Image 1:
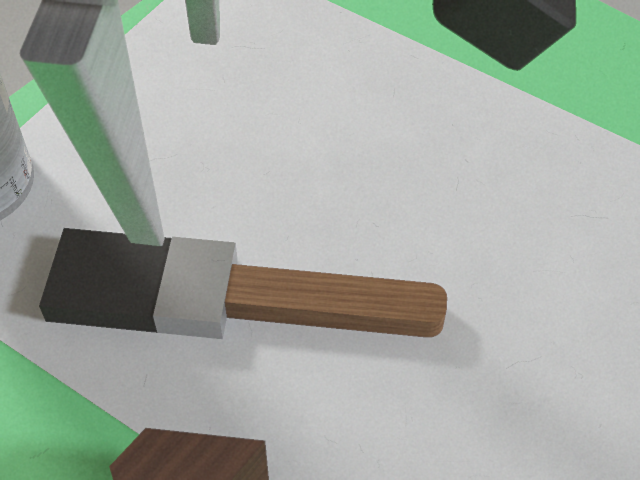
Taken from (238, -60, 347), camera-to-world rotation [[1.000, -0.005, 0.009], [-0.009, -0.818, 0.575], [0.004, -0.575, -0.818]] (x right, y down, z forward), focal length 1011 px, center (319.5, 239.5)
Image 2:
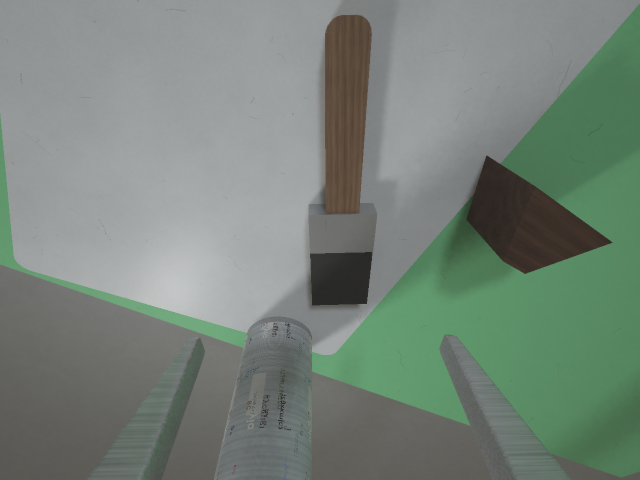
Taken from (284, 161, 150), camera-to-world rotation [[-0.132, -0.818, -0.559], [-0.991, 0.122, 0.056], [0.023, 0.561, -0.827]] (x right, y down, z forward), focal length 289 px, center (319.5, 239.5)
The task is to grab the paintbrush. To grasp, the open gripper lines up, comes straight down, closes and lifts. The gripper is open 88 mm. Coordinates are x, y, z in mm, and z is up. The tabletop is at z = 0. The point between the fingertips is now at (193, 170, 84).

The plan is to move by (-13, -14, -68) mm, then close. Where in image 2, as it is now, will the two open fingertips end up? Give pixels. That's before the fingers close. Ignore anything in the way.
(271, 254) and (421, 254)

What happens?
The fingers miss it, and close on air.

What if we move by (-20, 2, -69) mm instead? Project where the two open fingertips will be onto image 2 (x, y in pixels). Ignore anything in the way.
(248, 266) and (393, 265)

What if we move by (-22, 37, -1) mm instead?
(137, 383) and (348, 380)
